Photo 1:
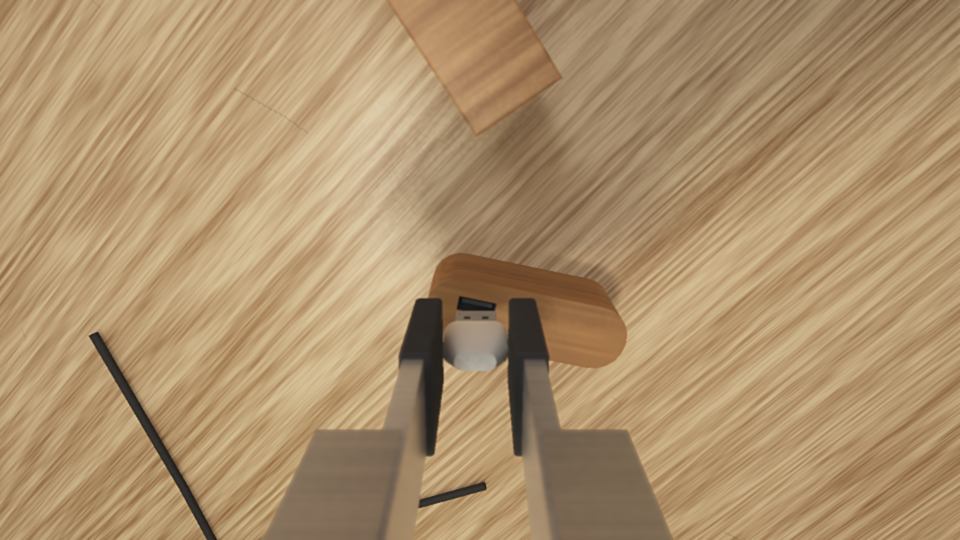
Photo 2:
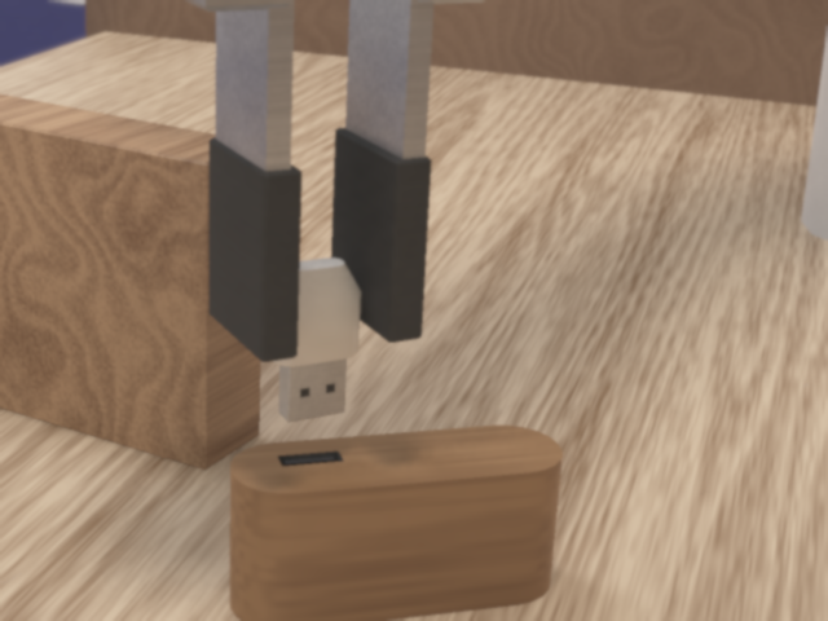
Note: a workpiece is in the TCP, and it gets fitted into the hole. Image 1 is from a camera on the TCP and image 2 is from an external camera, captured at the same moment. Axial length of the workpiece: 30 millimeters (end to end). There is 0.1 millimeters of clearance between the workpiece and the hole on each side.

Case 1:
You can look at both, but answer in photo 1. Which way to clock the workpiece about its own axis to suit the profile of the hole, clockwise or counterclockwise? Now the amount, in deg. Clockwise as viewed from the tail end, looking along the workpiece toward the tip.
clockwise, 12°
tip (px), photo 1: (476, 317)
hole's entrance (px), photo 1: (476, 306)
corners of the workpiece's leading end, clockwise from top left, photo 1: (456, 310), (496, 310), (496, 324), (456, 324)
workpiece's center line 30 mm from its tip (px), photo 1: (475, 362)
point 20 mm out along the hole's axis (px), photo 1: (475, 331)
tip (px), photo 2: (311, 413)
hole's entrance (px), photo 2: (310, 458)
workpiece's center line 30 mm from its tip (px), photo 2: (316, 264)
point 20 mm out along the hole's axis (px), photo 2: (313, 362)
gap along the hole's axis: 9.5 mm
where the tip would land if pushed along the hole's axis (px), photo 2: (310, 458)
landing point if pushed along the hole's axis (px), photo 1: (476, 306)
